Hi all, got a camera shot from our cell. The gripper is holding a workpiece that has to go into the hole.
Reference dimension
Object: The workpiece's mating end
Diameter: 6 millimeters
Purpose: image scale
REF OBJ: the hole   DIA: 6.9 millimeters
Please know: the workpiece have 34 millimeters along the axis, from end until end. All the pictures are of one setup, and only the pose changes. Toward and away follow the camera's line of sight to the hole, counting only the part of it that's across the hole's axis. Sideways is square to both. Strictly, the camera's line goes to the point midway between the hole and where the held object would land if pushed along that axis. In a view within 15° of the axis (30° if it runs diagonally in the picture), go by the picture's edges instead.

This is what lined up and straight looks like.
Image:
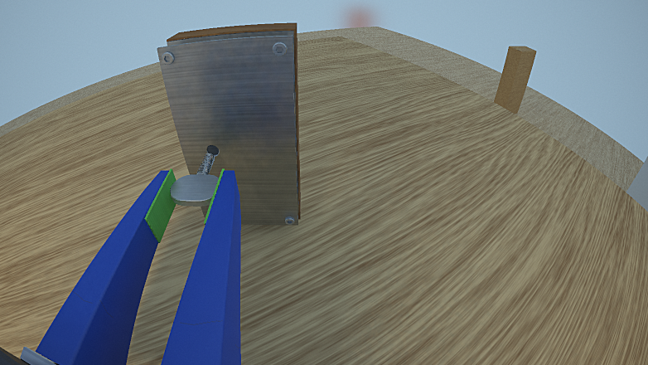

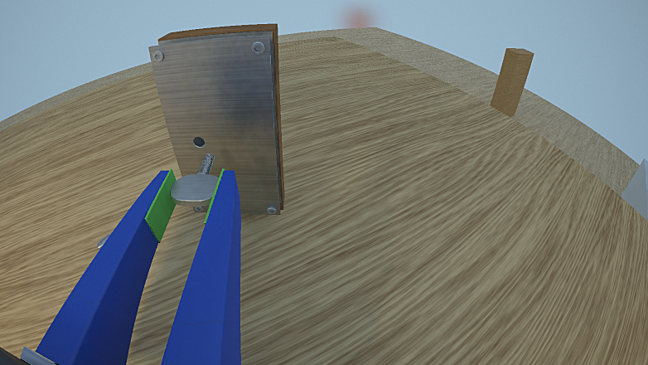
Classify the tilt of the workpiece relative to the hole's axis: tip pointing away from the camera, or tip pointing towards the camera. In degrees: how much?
0°

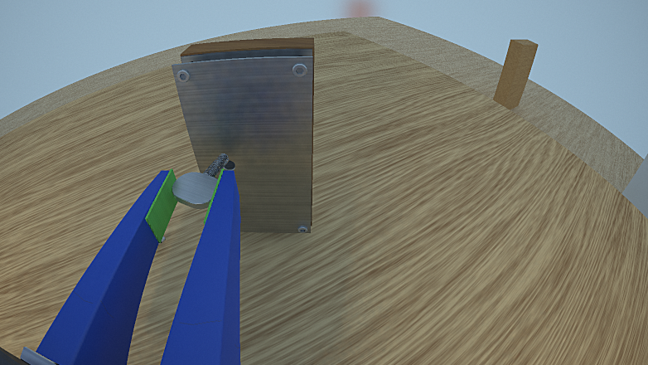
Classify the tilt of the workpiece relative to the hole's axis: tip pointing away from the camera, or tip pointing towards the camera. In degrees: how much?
towards, 10°

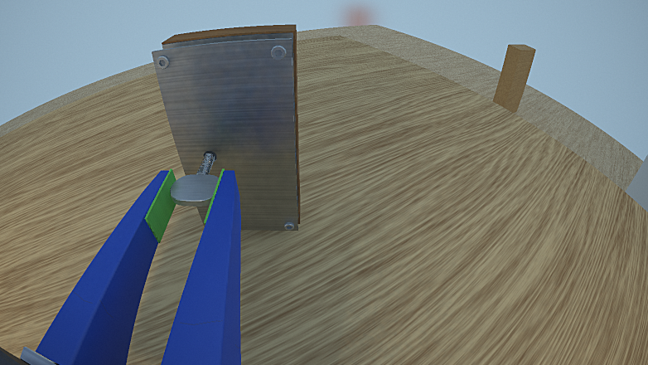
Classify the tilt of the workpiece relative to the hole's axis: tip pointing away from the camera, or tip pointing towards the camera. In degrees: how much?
0°
